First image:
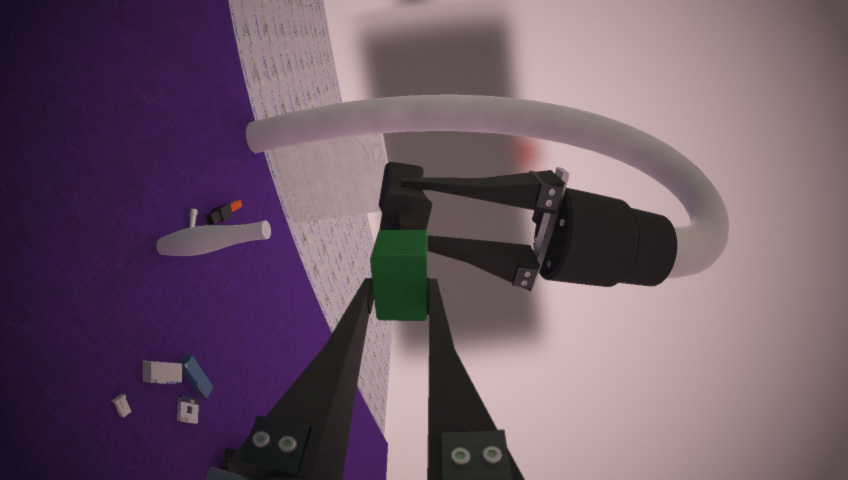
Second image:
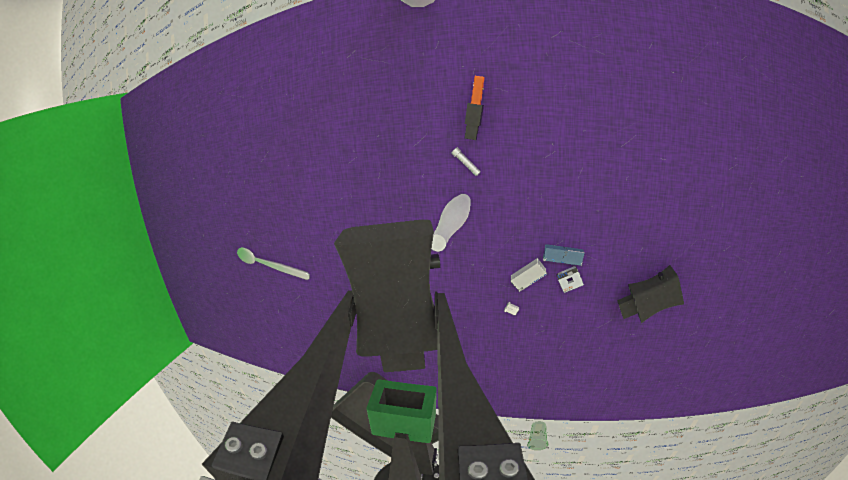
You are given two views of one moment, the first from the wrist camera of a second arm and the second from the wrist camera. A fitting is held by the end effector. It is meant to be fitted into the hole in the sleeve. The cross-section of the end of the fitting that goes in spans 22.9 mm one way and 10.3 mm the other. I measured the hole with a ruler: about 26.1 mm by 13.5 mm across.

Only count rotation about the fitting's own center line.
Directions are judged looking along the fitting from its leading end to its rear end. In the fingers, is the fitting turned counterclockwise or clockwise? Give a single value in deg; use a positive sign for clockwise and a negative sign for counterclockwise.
+3
